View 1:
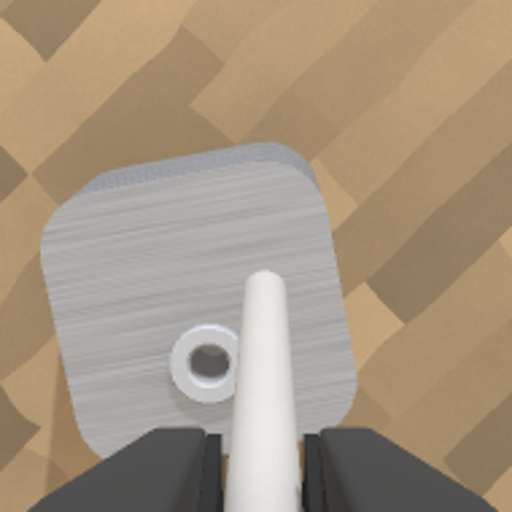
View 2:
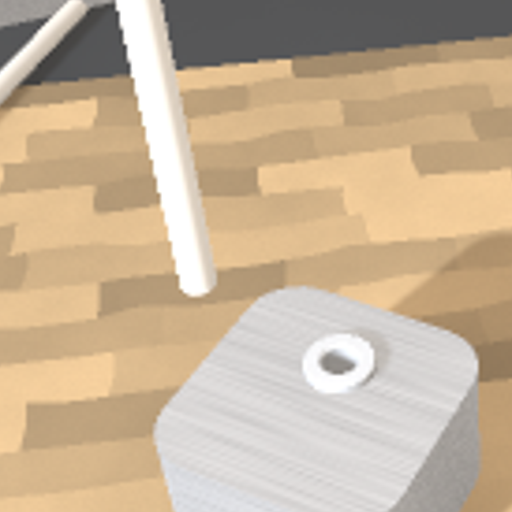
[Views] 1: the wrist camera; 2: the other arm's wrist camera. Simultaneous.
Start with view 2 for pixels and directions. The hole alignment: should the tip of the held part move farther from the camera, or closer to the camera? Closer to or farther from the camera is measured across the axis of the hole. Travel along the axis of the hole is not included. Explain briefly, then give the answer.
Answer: View 2: tip at [199, 282], hole at [339, 358]
View 1: tip at [264, 291], hole at [208, 366]
Let g be the gap along the axis, d the offset away from view 2's camera, and s the offset to the right in view 2
s ≈ -23.5 mm
In view 2 it looks 16.8 mm out along the axis: 0.69 g + 0.73 d + 0.05 s = 16.8
In view 1 it looks 6.3 mm across the axis (right is positive): 0.85 d - 0.52 s = 6.3
Solving: g = 33.4 mm, d = -7.0 mm
=> Farther
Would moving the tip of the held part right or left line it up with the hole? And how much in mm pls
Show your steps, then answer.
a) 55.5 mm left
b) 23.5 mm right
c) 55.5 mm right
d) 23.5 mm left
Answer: Tip at [199, 282], hole at [339, 358]
Gap along the axis ≈ 33.4 mm
Pushed straight in, it lands at [225, 405]
Its miss has a component of 120.4 px left
Scale that way ≈ 5.12 px/mm
Offset = 120.4 / 5.12 = 23.5 mm
=> b
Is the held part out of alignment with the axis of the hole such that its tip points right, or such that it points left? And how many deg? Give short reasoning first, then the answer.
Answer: Tip at [199, 282]
50 mm back along its center line: [149, 49]
If it were straight, that would be at [149, 49]
The difference has a component of 0.0 px right
At about 6.69 px/mm, that's 0.0 / 6.69 = 0.0 mm
Its back end leans asin(0.0 / 50) = 0° that way
=> 0°
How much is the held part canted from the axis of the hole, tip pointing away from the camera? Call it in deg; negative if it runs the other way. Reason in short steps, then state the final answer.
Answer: If it were straight, the held part would be seen about 48° from end-on
It's seen about 48° from end-on
Its back end leans 48 - 48 = 0°
=> 0
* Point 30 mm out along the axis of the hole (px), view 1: [198, 427]
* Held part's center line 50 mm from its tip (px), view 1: [264, 414]
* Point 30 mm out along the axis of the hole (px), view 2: [326, 250]
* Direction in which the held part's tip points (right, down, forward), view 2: [0.00, 0.75, 0.66]
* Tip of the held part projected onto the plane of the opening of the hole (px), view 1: [265, 246]
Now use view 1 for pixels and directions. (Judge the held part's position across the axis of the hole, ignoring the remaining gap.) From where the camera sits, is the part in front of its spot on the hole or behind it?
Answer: in front
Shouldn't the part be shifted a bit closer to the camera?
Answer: No
